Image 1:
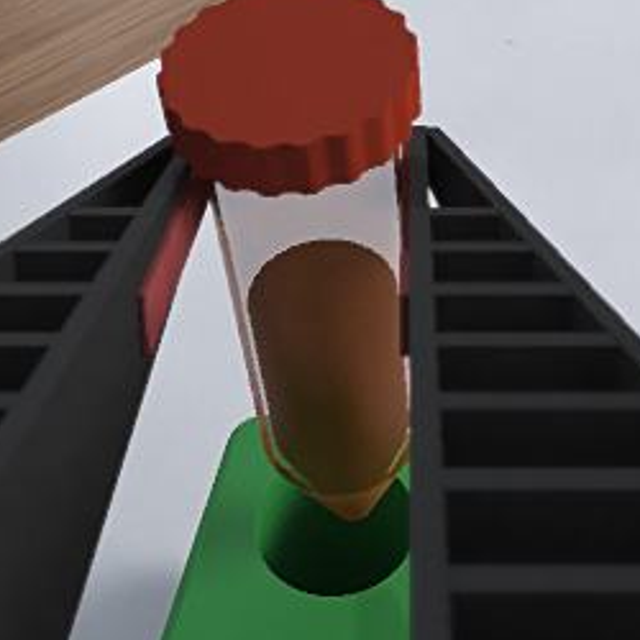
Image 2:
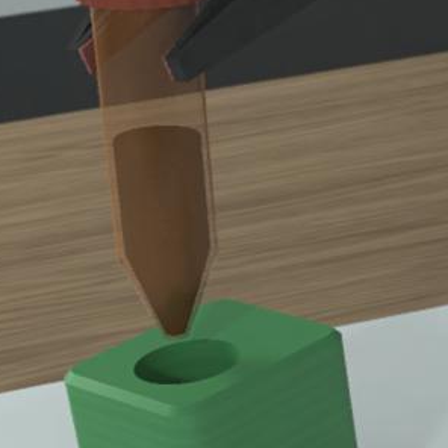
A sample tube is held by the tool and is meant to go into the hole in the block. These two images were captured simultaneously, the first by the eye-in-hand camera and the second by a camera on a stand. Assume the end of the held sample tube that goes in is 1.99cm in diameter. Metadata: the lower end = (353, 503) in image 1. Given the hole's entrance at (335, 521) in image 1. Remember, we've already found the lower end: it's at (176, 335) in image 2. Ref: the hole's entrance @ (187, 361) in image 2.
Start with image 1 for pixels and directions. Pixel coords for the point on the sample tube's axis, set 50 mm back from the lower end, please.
(315, 246)

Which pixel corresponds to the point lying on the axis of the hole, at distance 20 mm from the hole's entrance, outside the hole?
(330, 427)

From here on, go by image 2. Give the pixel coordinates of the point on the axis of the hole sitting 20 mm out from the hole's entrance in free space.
(171, 271)

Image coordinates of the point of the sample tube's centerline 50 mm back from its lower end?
(153, 97)

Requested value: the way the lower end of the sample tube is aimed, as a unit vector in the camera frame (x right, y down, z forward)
[0.00, 0.92, 0.38]

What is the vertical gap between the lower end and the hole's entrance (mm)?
5.1 mm

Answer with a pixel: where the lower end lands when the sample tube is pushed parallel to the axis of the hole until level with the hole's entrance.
(180, 358)

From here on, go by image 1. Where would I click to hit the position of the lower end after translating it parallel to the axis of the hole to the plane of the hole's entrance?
(354, 526)

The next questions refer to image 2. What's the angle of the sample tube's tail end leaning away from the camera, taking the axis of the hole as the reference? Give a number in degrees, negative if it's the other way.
0

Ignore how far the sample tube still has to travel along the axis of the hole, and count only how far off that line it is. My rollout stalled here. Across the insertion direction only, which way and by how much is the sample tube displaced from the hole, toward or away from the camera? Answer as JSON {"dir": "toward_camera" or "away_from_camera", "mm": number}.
{"dir": "away_from_camera", "mm": 2.3}

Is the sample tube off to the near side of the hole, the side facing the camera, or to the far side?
far

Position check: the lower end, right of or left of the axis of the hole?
left

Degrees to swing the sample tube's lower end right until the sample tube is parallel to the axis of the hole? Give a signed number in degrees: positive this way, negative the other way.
4

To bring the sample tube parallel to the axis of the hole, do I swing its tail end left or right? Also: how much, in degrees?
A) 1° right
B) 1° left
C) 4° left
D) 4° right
C

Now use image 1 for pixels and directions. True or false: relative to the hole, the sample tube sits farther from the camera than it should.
False

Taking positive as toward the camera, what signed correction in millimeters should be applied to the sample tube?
-1.0 mm
